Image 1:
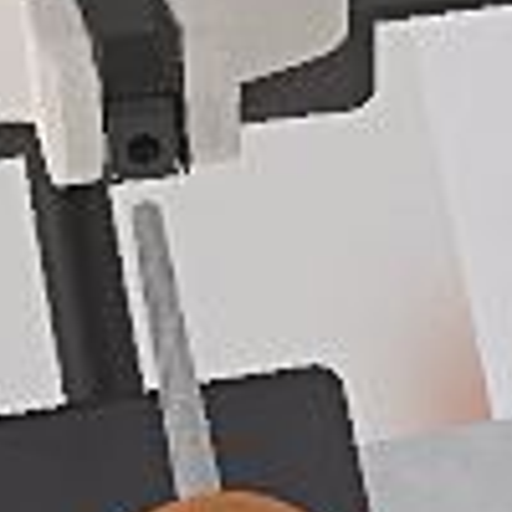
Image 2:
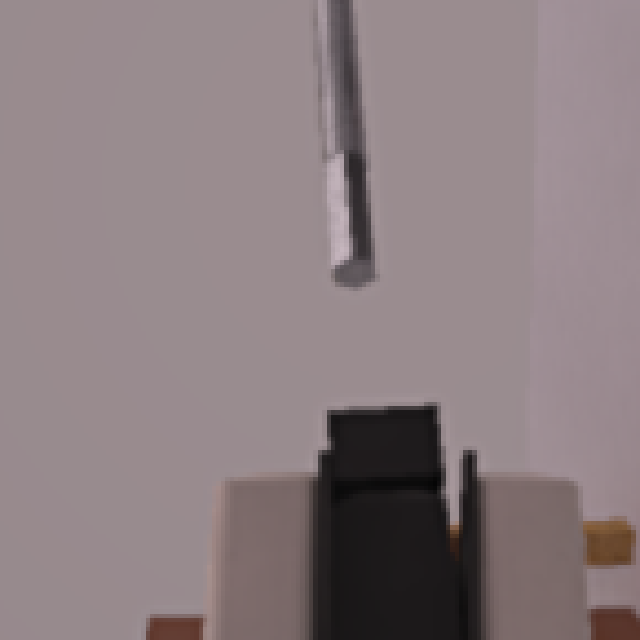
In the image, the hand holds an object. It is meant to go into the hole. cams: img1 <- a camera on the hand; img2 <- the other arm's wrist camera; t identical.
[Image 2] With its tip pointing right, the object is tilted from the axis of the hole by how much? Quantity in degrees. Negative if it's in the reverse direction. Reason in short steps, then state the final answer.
Tip at (354, 275)
20 mm back along its center line: (338, 72)
If it were straight, that would be at (340, 63)
The difference has a component of 2.8 px left
At about 13.61 px/mm, that's 2.8 / 13.61 = 0.2 mm
Its rear end leans asin(0.2 / 20) = 1° that way, so its tip points right
Answer: +1

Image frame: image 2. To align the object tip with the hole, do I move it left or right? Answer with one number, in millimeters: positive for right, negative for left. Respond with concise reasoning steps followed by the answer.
Tip at (354, 275), hole at (382, 440)
Gap along the axis ≈ 11.9 mm
Pushed straight in, it lands at (365, 429)
Its miss has a component of 16.7 px left
Scale that way ≈ 16.66 px/mm
Offset = 16.7 / 16.66 = 1.0 mm
Answer: +1.0

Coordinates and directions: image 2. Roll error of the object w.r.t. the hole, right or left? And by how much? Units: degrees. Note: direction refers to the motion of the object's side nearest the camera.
Can't tell exactly from this view: probably between 15° left and 22° right. I'd look again from closer, or from another side.

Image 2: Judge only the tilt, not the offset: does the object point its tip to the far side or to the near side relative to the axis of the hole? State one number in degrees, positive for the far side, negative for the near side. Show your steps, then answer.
Tip at (354, 275)
20 mm back along its center line: (338, 72)
If it were straight, that would be at (340, 63)
The difference has a component of 8.1 px to the far side
At about 9.91 px/mm, that's 8.1 / 9.91 = 0.8 mm
Its rear end leans asin(0.8 / 20) = 2° that way, so its tip points to the near side
Answer: -2
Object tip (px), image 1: (145, 213)
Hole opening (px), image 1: (144, 149)
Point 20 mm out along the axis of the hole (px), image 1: (163, 239)
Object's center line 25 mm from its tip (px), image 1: (169, 336)
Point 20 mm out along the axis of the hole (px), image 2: (363, 194)
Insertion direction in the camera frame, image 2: [0.07, 0.73, -0.67]
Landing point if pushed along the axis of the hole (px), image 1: (135, 161)
